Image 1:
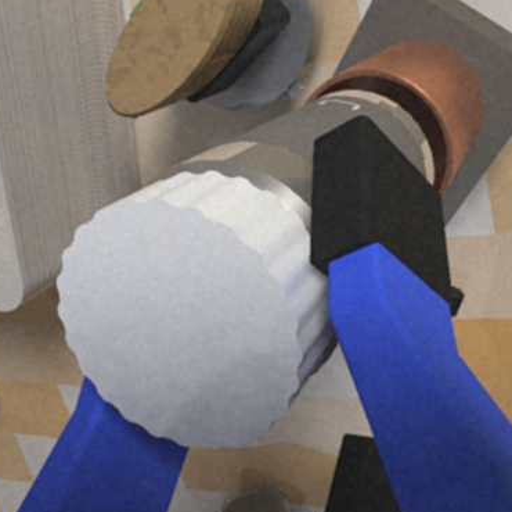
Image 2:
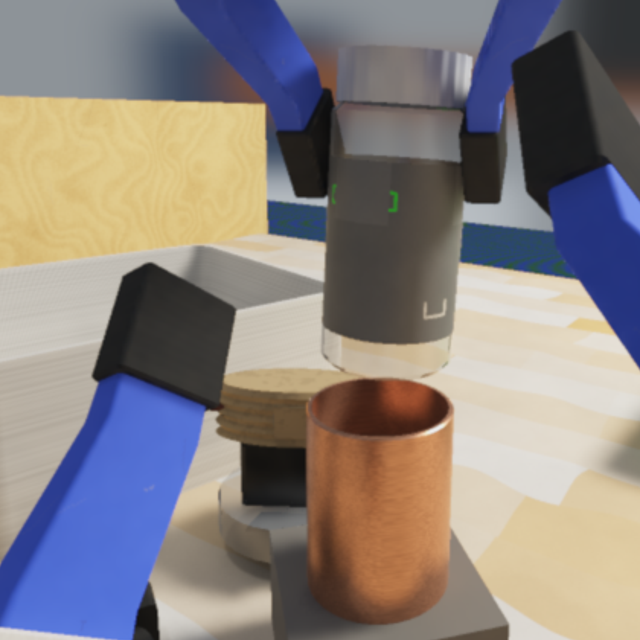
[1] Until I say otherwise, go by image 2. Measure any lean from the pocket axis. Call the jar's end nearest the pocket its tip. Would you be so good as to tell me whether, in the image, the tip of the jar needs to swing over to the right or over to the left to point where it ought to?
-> It needs to swing 2.7° over to the right.

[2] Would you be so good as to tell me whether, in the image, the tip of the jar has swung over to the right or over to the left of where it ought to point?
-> It has swung 2.7° over to the left.

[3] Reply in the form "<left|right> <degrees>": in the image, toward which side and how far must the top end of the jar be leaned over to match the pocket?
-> left 2.7

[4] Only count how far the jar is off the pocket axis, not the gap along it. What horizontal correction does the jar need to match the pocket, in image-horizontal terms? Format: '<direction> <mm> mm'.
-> left 1.1 mm

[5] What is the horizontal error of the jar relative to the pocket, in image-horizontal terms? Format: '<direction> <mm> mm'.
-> right 1.1 mm
